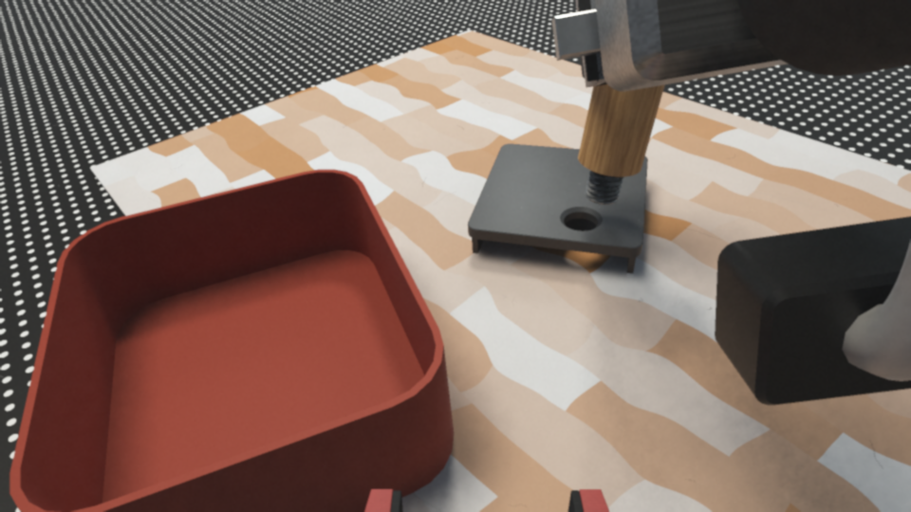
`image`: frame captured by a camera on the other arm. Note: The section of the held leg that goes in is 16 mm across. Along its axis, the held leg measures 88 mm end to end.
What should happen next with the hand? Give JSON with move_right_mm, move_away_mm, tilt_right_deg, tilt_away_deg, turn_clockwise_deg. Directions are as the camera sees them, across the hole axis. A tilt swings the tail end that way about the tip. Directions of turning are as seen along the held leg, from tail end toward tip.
{"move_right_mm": -8.3, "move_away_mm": -2.1, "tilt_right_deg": -7, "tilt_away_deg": -6, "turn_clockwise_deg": 0}
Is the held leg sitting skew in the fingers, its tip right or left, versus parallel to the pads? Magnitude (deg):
left, 14 degrees
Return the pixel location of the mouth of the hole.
[581, 218]
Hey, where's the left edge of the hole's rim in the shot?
[563, 217]
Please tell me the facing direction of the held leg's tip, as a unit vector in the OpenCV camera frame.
[-0.07, 0.82, 0.57]
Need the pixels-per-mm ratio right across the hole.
2.1
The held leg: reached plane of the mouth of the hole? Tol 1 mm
no
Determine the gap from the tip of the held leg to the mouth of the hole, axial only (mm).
12 mm
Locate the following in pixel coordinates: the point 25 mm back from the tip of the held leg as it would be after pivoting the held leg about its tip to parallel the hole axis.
[606, 150]
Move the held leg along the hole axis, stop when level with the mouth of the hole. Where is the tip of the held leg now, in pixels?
[598, 217]
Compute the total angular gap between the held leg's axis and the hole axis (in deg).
9 degrees
